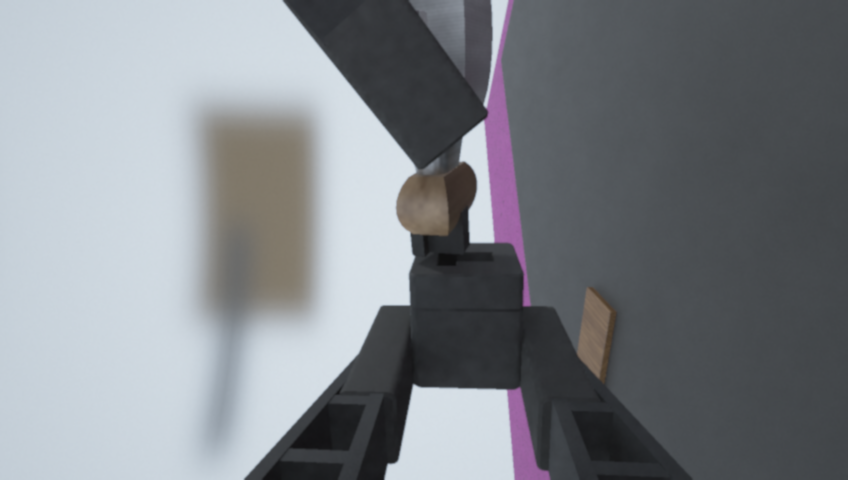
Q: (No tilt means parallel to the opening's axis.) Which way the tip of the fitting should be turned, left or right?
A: It should be turned to the left.

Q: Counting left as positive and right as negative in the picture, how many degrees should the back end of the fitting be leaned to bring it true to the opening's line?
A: -2°

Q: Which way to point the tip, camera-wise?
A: Toward the camera.

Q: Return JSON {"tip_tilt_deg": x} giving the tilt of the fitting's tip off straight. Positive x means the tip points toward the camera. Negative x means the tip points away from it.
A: {"tip_tilt_deg": -5}

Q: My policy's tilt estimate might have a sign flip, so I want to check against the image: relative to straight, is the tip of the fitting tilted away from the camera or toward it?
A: The tip is tilted away from the camera.

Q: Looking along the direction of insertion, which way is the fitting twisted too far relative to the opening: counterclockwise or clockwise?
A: clockwise

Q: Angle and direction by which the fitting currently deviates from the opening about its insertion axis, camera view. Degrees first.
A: 16° clockwise

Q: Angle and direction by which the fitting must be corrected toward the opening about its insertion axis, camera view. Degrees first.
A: 16° counterclockwise

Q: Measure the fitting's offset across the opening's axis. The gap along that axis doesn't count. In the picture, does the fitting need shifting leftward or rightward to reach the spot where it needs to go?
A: It needs shifting rightward.
